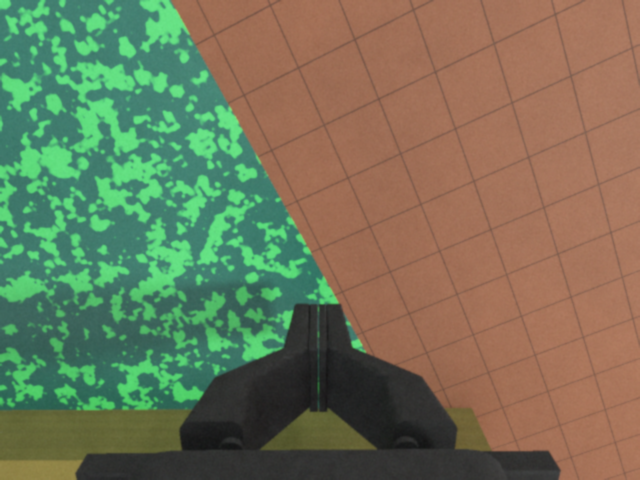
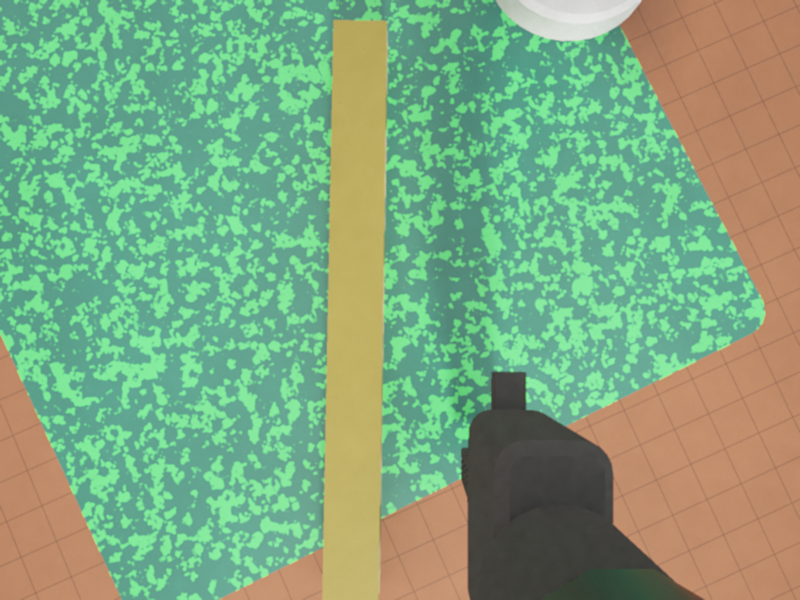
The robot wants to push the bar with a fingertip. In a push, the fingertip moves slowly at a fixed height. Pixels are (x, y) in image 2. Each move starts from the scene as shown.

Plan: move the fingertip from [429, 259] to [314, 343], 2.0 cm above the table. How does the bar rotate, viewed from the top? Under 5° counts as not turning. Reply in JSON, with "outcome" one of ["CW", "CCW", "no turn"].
{"outcome": "no turn"}

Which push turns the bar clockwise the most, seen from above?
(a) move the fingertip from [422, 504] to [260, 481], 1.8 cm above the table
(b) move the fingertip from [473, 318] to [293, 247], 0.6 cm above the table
(a)
